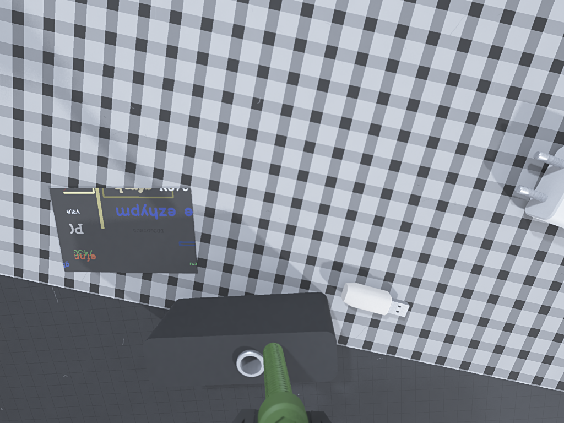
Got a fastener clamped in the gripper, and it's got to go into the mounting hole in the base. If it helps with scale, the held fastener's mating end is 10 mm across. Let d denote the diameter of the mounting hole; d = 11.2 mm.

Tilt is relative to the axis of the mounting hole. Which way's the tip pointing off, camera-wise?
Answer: Away from the camera.

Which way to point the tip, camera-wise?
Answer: Toward the camera.

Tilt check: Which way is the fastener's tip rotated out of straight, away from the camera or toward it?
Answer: The tip is rotated 16° away from the camera.

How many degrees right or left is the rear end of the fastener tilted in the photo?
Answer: 5° right.

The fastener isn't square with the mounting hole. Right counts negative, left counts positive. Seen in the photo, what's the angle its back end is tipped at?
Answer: -5°

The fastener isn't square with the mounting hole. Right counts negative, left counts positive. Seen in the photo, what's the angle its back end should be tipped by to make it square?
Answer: 5°

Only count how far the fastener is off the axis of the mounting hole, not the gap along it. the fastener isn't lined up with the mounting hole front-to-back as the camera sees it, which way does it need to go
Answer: back, away from the camera

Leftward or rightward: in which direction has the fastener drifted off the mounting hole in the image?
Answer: Rightward

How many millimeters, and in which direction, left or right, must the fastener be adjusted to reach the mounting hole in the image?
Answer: 9.9 mm, left

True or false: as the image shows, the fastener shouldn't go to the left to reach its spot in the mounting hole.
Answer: False
